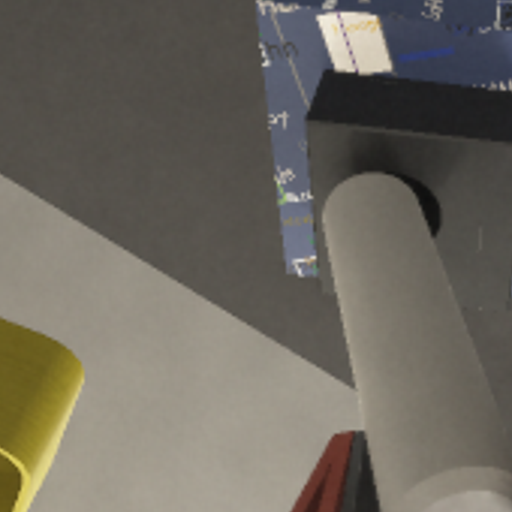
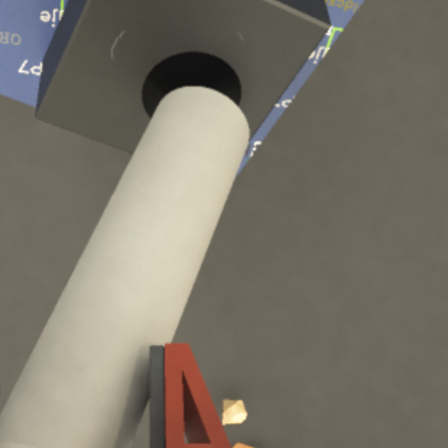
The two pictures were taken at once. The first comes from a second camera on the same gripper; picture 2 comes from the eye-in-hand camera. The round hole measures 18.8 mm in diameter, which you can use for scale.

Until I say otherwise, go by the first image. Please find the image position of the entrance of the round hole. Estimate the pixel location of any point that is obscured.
x=393, y=213
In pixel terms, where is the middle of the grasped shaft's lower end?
x=370, y=212
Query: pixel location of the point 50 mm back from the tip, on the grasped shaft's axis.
x=418, y=375
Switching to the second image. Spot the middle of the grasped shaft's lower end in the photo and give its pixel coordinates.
x=204, y=121
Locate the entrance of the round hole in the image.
x=191, y=95
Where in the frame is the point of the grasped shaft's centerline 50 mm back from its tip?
x=115, y=319
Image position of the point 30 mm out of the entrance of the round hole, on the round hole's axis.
x=197, y=206
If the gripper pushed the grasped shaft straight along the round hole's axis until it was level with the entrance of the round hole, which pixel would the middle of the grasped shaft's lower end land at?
x=203, y=110
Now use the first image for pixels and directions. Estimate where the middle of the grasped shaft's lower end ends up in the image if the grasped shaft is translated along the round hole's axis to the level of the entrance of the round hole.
x=373, y=202
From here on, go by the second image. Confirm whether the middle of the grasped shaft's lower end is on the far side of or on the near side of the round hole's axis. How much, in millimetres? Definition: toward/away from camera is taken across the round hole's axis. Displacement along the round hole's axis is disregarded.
Far side, 3.7 mm
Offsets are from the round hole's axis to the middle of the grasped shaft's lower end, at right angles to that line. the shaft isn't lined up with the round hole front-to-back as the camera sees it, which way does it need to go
forward, toward the camera
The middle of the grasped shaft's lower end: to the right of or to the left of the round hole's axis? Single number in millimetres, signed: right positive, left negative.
2.1
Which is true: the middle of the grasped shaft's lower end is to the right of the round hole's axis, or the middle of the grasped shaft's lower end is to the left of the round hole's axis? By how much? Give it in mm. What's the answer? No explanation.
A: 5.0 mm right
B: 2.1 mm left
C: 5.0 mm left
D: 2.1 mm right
D
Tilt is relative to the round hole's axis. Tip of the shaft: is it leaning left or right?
Right.
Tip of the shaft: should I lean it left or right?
Left.
